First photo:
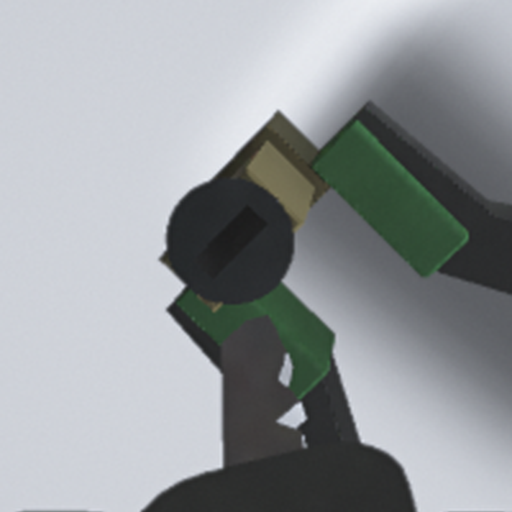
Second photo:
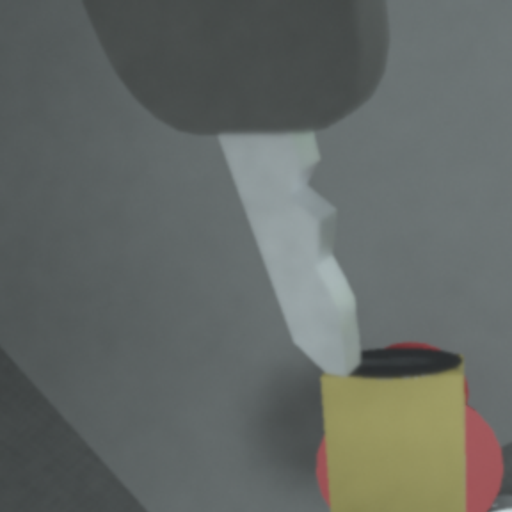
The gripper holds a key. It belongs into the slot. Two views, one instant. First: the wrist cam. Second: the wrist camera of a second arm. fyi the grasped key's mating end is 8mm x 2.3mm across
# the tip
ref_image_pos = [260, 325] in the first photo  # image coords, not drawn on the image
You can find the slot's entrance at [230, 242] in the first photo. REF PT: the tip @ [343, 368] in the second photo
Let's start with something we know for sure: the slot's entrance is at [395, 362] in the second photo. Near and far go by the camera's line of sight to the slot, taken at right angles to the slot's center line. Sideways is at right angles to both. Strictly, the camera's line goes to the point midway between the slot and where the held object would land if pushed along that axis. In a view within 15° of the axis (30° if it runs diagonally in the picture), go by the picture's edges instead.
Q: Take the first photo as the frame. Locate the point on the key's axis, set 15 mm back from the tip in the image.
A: [264, 417]

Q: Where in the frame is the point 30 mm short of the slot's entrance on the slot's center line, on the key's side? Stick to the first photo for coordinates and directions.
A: [185, 319]

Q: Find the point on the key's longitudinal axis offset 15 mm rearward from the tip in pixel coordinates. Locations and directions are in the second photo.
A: [293, 217]

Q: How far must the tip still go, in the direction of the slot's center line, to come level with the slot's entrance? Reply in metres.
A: 0.0015 m

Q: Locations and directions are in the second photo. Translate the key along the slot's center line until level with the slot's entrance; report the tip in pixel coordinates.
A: [344, 383]

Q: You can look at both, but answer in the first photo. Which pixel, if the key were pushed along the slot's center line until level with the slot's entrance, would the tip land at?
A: [261, 321]

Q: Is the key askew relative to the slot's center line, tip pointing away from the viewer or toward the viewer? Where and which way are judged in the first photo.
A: Toward

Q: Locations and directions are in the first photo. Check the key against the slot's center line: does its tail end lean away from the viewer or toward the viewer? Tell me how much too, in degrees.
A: Away, 16°

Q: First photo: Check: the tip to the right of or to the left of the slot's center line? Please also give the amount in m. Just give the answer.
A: Right, 0.0066 m

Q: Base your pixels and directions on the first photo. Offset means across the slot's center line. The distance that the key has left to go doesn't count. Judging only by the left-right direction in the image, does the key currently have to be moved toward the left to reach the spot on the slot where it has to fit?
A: Yes

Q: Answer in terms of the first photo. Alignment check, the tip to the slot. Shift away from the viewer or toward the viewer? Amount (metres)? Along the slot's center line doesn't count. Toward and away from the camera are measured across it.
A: Toward, 0.0067 m

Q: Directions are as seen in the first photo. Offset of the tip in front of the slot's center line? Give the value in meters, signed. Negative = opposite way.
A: -0.0067

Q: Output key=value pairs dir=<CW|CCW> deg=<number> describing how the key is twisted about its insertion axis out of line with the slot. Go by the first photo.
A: dir=CW deg=31

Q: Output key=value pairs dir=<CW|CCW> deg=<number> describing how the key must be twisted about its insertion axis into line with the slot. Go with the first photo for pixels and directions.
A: dir=CCW deg=31

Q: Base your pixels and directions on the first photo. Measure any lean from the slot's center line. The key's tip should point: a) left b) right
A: b

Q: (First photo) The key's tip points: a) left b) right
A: a

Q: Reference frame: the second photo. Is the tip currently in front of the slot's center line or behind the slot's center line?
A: In front

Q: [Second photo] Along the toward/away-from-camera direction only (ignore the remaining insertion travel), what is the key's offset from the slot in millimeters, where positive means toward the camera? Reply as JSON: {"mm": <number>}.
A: {"mm": 7.9}
